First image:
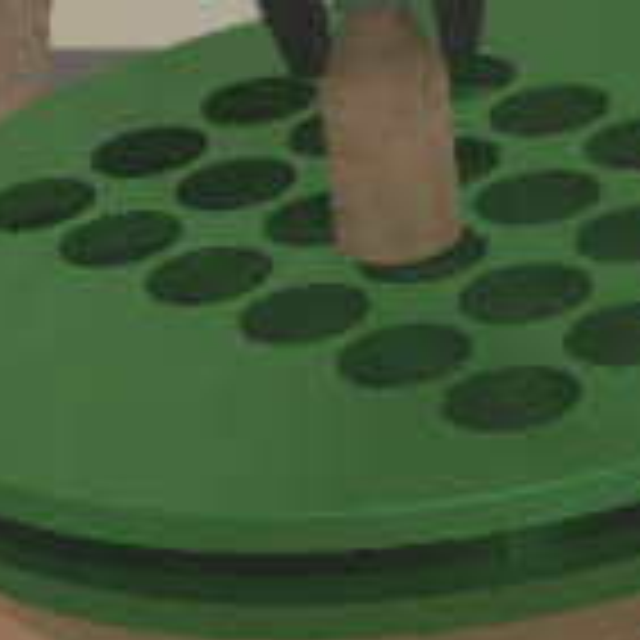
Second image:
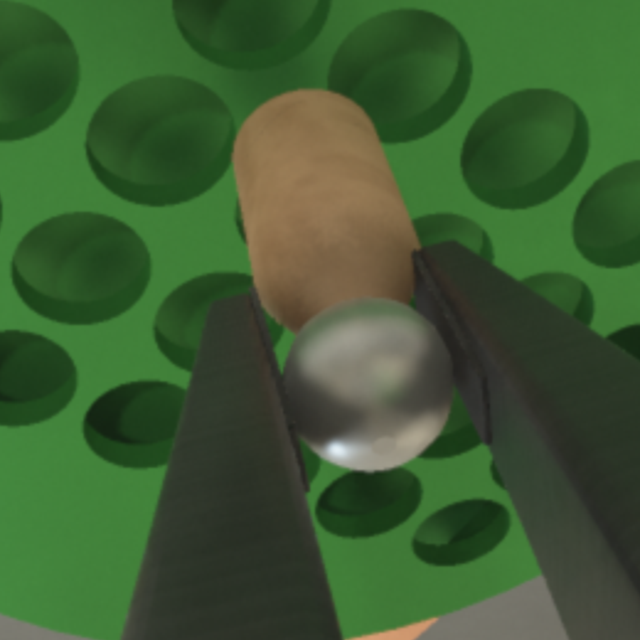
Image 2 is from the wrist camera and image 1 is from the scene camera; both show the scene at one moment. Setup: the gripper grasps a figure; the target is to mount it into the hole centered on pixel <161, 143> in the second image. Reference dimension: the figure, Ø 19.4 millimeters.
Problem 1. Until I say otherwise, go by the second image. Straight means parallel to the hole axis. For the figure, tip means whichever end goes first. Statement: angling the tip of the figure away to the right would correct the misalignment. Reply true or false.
false
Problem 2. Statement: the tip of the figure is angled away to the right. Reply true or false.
true
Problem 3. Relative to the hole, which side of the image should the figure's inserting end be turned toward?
Left
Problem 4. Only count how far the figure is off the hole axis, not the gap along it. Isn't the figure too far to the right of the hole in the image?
Yes
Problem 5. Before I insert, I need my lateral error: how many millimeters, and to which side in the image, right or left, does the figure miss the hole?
18 mm, right
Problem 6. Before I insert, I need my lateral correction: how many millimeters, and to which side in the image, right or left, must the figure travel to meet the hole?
18 mm, left
